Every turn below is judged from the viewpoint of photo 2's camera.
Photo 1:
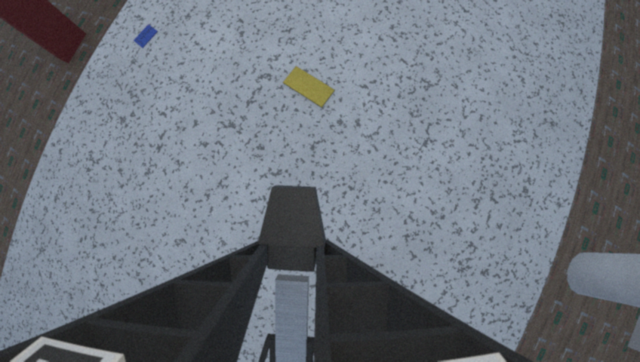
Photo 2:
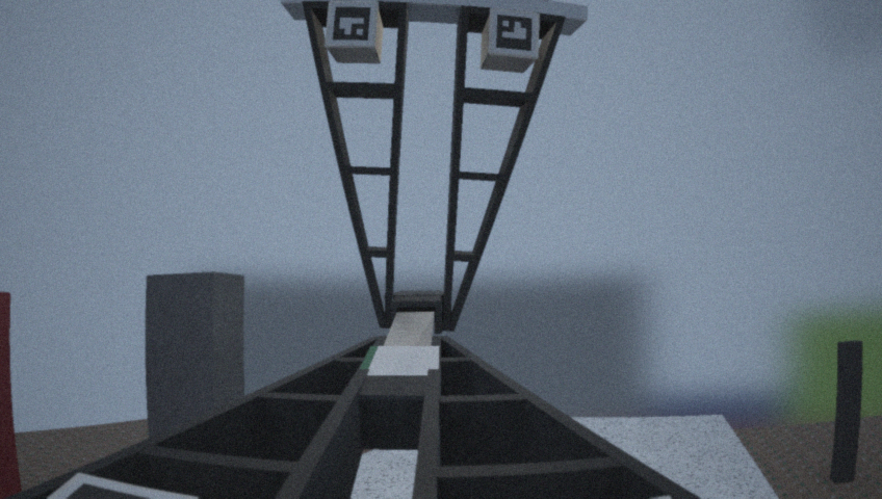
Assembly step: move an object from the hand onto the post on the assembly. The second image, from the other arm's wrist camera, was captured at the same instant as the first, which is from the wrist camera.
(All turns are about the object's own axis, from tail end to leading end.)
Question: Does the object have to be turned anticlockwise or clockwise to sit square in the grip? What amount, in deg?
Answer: 4 degrees clockwise
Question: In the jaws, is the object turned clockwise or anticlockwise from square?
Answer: Anticlockwise
